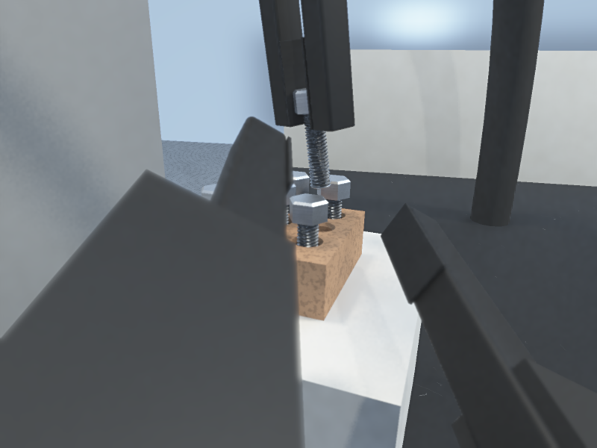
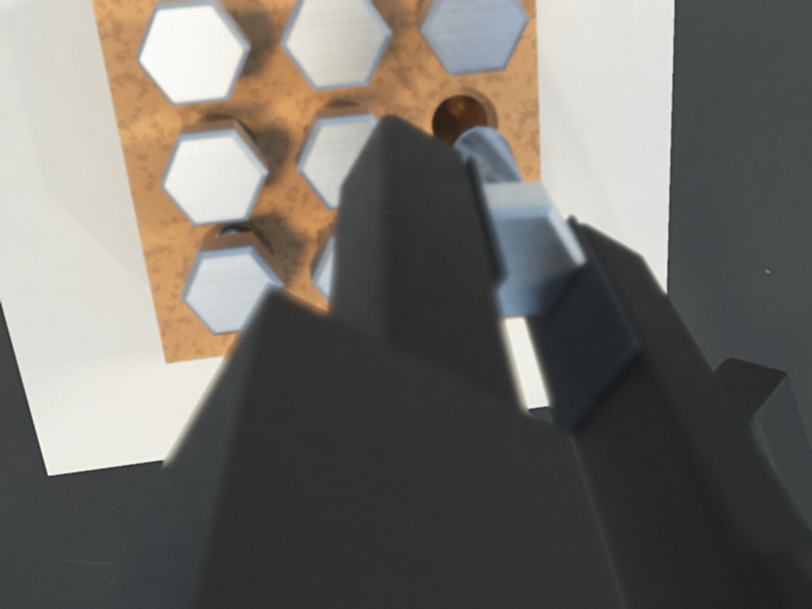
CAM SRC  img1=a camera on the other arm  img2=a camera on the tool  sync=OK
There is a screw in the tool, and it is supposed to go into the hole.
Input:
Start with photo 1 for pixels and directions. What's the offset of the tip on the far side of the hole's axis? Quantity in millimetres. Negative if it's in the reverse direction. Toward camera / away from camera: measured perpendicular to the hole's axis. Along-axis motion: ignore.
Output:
-0.3
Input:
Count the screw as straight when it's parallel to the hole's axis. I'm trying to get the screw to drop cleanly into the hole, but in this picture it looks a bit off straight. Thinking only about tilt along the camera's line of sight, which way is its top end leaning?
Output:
Toward the camera
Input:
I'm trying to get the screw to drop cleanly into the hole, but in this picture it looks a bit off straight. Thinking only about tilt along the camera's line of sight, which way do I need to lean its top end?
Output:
Away from the camera
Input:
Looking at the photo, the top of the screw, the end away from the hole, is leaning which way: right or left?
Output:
left
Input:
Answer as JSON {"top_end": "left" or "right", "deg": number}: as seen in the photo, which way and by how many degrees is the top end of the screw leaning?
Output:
{"top_end": "left", "deg": 7}
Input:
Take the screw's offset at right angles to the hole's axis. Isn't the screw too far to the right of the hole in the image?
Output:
No
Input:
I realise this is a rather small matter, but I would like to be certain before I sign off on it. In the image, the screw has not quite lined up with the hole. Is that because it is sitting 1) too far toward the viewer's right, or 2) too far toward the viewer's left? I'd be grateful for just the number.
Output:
2
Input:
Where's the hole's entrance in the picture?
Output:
(321, 226)
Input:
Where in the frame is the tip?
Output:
(320, 186)
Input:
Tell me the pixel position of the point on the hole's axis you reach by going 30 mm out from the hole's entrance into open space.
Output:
(323, 167)
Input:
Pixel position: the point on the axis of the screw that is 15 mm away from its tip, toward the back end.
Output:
(317, 155)
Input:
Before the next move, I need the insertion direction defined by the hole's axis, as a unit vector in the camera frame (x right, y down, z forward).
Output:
[-0.02, 0.94, 0.34]
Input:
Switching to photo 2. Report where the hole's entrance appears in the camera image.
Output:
(461, 125)
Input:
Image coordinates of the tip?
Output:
(480, 154)
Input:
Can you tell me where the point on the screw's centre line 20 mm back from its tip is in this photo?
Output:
(494, 196)
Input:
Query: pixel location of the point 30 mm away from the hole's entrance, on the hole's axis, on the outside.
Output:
(496, 163)
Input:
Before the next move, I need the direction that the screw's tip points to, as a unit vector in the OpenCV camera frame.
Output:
[-0.03, -0.46, 0.89]
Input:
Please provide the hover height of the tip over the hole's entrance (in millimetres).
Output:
21.0
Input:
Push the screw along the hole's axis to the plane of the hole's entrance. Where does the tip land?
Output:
(458, 128)
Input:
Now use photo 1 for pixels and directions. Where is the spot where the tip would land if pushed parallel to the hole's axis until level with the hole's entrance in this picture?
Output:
(319, 226)
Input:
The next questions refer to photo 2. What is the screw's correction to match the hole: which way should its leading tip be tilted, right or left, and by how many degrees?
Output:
Left, 6 degrees
